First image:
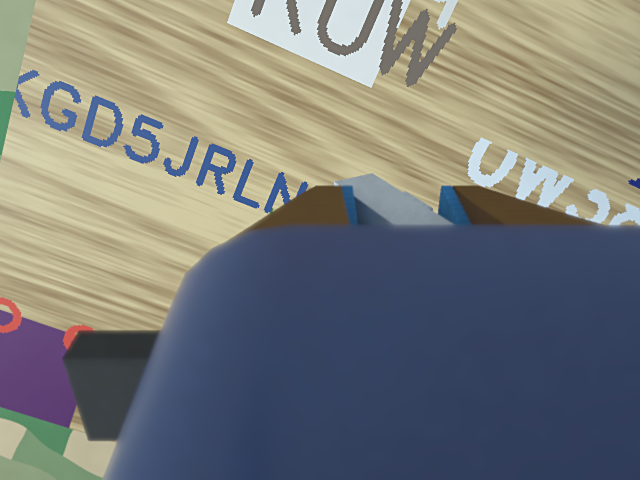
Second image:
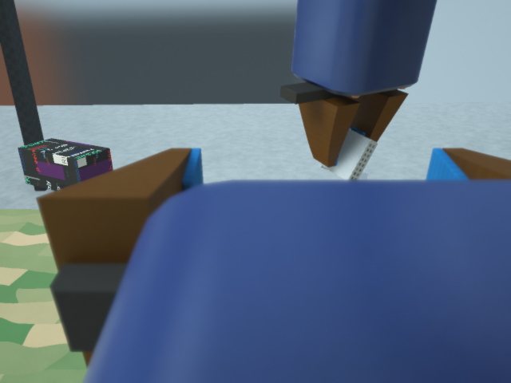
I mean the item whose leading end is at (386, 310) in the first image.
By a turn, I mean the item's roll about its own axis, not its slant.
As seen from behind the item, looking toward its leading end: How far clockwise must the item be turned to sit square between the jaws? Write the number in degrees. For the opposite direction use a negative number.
28
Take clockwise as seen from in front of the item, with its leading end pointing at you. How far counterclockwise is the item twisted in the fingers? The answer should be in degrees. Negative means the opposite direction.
-28
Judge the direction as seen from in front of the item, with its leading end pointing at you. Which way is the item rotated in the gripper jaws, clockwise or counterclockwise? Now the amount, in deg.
28° clockwise
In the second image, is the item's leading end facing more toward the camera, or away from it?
toward
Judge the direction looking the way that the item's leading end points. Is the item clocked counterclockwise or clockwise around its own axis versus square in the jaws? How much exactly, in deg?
28° counterclockwise
